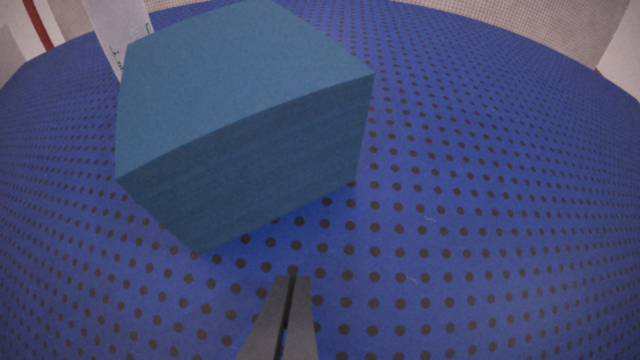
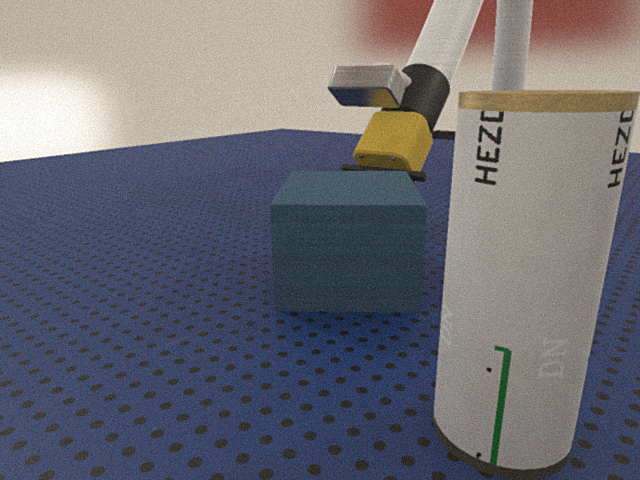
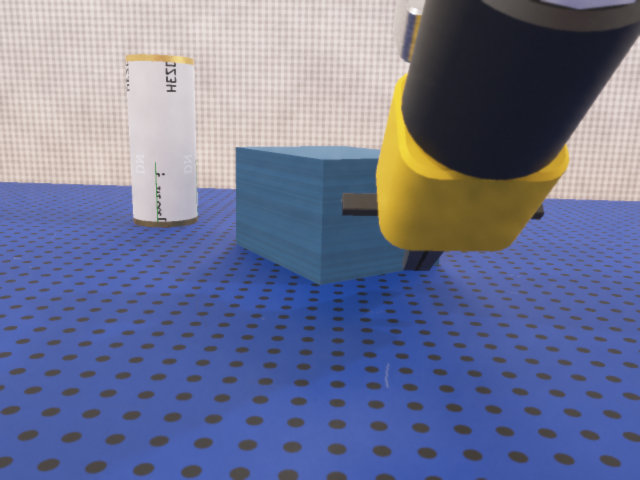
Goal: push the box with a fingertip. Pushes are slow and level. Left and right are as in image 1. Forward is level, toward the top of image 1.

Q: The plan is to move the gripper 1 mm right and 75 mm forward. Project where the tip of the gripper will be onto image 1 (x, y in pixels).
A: (302, 139)

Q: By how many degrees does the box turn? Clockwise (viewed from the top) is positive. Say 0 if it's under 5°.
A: -20
